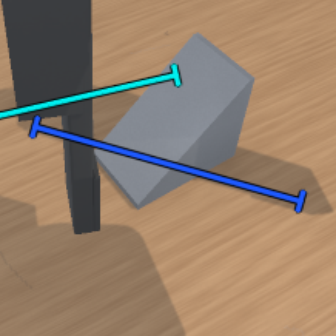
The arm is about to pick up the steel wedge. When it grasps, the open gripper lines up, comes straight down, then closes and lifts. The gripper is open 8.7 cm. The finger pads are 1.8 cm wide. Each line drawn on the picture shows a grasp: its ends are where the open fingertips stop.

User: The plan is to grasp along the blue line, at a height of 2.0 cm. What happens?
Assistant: A finger catches its edge, and pushes it aside.
